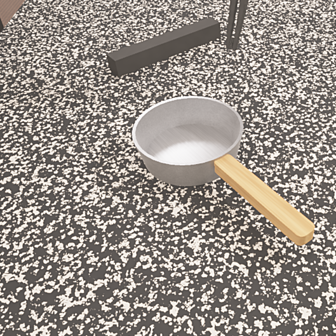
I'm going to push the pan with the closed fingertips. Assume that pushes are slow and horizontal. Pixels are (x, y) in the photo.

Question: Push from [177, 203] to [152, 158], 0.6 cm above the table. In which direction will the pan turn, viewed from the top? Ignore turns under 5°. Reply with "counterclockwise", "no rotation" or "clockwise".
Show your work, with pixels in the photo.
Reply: In the photo, it goes mostly up.
The center of mass is at [195, 148]. Projected to the push's height, it's at [196, 154].
The push's line passes left of the center of mass.
Pushing up, left of the center of mass, turns it clockwise.
Answer: clockwise
